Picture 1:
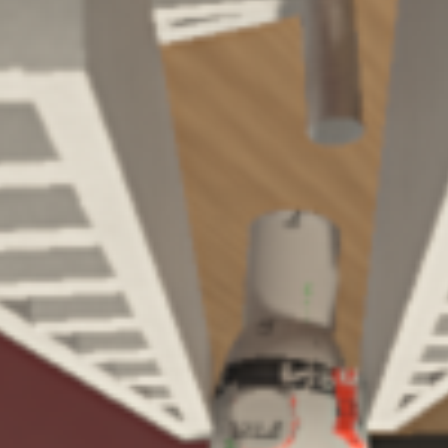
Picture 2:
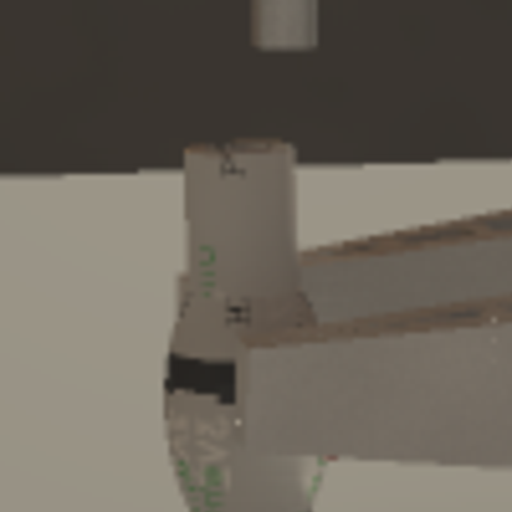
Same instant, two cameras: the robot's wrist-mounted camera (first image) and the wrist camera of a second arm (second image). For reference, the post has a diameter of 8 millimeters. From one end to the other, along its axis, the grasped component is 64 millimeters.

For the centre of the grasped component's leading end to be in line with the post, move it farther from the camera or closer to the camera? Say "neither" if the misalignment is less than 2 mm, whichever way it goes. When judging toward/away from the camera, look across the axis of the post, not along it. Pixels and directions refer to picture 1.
Closer

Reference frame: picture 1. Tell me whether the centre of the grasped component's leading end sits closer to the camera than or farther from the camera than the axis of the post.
Farther

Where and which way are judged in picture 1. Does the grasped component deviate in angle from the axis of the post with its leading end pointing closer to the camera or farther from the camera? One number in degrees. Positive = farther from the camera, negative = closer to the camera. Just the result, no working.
0

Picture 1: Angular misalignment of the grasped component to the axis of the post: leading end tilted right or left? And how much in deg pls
7° right

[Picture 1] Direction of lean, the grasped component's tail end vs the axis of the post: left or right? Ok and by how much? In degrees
7° left
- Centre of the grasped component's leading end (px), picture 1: (295, 229)
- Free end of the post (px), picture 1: (336, 132)
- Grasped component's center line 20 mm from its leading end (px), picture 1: (285, 361)
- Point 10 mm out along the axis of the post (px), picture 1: (340, 197)
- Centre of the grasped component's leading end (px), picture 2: (239, 146)
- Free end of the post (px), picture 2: (285, 45)
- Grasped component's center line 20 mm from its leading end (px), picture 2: (245, 320)
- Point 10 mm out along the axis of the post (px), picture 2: (285, 126)
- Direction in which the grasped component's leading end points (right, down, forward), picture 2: [-0.04, -0.99, 0.10]
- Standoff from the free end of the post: 10.8 mm
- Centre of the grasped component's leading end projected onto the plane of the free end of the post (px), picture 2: (239, 55)
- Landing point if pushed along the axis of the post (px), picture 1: (291, 161)

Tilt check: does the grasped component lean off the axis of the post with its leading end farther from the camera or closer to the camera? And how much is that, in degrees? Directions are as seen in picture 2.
6° farther
